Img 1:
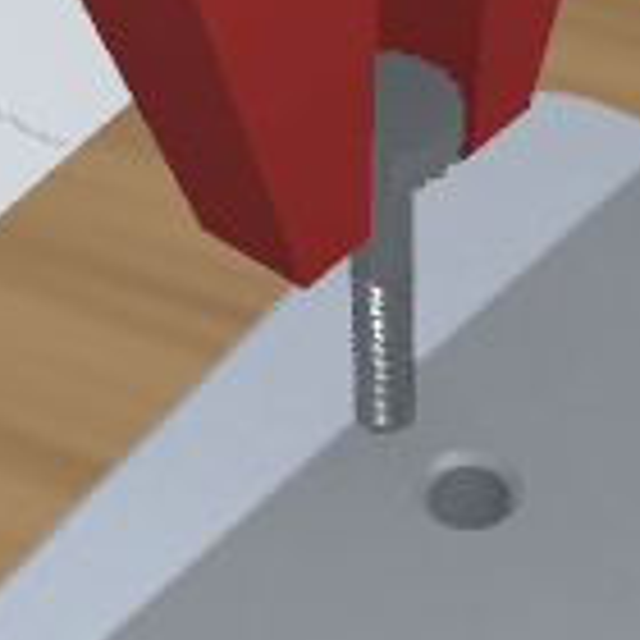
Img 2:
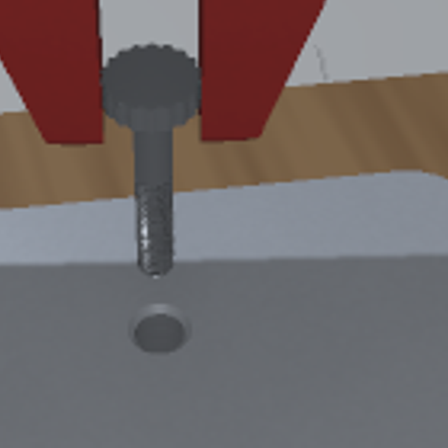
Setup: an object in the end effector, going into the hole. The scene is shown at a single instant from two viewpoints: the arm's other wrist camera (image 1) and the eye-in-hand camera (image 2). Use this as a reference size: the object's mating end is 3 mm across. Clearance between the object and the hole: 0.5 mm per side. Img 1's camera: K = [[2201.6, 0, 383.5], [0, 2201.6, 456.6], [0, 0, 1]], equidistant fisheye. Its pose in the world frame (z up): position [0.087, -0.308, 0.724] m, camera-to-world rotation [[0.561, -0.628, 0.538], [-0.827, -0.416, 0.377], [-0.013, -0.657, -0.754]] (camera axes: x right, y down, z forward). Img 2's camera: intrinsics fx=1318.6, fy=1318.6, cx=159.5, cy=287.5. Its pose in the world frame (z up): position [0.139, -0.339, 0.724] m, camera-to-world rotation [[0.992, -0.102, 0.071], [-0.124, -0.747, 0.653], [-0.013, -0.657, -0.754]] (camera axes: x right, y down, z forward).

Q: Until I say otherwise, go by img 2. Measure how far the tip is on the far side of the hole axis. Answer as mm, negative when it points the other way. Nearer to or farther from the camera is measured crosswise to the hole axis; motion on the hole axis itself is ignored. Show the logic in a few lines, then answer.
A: Img 2: tip at (155, 264), hole at (159, 328)
Img 1: tip at (385, 414), hole at (469, 489)
Let g be the gap along the axis, d the offset away from img 2's camera, and s the offset to the right in img 2
s ≈ -0.2 mm
In img 2 it looks 5.2 mm out along the axis: 0.63 g + 0.77 d = 5.2
In img 1 it looks -4.2 mm across the axis (right is positive): -0.79 d + 0.61 s = -4.2
Solving: g = 1.9 mm, d = 5.2 mm
Answer: 5.2

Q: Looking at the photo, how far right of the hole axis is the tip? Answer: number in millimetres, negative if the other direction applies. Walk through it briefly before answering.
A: Tip at (155, 264), hole at (159, 328)
Gap along the axis ≈ 2.0 mm
Pushed straight in, it lands at (156, 280)
Its miss has a component of 2.6 px left
Scale that way ≈ 12.31 px/mm
Offset = 2.6 / 12.31 = 0.2 mm
Answer: -0.2

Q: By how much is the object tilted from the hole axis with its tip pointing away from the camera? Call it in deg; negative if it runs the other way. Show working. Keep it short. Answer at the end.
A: If it were straight, the object would be seen about 42° from end-on
It's seen about 42° from end-on
Its top leans 42 - 42 = 0°
Answer: 0

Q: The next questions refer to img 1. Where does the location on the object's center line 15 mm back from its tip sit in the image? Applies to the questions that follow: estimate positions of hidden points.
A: (380, 185)

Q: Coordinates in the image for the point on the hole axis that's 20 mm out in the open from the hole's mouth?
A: (476, 180)

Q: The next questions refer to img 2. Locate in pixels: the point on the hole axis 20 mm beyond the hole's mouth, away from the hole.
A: (155, 143)

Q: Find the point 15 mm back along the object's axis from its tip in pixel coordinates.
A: (152, 126)

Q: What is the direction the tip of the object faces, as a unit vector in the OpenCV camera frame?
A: [0.01, 0.66, 0.75]

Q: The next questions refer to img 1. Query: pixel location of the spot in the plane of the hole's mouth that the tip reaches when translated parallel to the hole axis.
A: (385, 440)

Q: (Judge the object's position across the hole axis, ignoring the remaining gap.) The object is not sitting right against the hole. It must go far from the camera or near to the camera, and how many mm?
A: Near to the camera, by 3.1 mm.

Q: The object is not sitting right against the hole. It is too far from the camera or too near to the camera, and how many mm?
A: Too far from the camera, by 3.1 mm.
